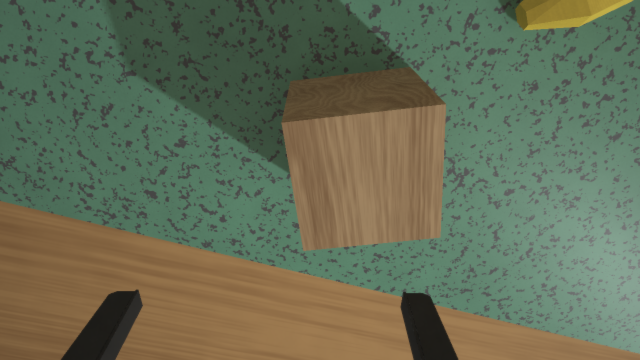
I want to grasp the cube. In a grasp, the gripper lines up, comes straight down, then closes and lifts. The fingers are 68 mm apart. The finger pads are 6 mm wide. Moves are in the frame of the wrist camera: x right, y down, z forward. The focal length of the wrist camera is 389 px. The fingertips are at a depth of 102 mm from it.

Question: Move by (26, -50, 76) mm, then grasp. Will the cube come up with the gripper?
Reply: Yes.

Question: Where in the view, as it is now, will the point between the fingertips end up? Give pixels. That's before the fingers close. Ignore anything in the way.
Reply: (349, 139)

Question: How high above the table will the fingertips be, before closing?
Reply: 11 mm
